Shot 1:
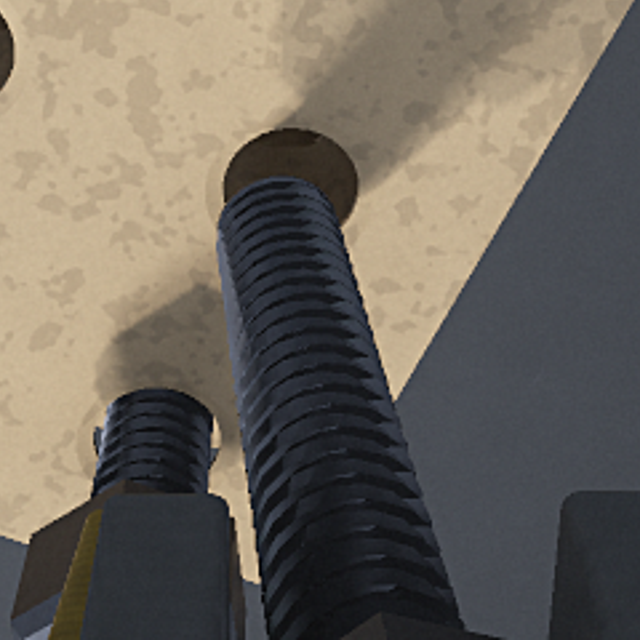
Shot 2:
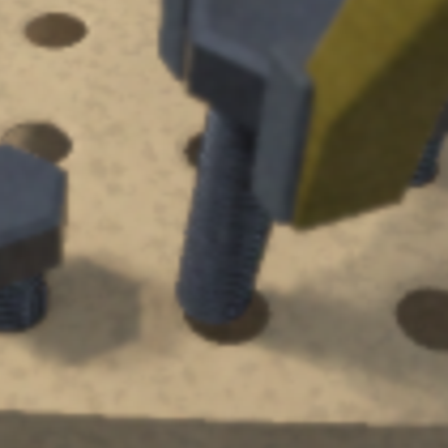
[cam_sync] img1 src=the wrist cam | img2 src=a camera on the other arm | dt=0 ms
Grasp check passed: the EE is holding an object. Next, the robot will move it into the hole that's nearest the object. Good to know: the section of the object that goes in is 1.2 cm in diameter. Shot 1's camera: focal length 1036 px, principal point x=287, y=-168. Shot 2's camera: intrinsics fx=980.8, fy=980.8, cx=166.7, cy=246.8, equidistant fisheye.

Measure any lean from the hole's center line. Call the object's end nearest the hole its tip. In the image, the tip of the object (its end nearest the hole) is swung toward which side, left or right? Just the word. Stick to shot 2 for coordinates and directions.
left

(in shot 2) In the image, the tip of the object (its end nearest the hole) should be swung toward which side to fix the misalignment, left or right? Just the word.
right

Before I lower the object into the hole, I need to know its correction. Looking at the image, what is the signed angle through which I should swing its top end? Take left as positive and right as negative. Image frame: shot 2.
3.9°

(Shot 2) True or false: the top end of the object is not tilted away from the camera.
True

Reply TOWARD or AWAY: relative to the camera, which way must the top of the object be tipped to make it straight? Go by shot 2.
AWAY

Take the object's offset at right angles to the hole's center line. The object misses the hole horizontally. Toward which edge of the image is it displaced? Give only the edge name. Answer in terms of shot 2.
left

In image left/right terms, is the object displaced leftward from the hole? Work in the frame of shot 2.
Yes
